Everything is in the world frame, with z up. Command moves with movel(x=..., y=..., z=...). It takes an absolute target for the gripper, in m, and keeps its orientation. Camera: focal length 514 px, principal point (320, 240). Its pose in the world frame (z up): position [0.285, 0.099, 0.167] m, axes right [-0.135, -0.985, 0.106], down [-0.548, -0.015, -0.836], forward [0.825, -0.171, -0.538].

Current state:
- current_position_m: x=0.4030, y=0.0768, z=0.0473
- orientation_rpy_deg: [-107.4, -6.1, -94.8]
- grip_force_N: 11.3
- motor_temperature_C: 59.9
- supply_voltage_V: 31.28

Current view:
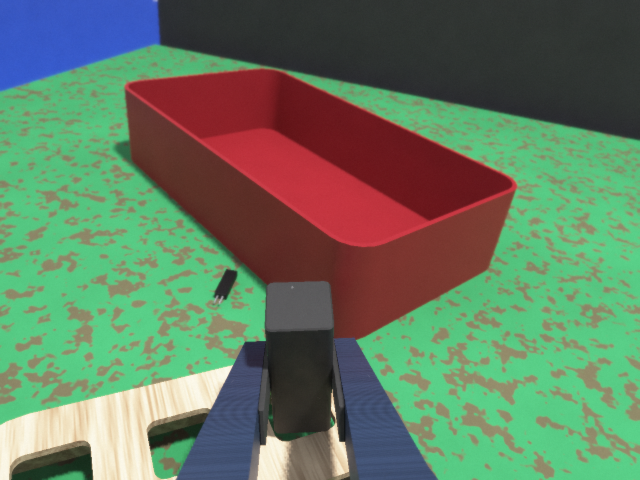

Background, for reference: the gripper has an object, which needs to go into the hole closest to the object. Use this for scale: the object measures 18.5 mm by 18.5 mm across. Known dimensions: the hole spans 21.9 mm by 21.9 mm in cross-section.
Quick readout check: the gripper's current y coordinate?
0.0768 m
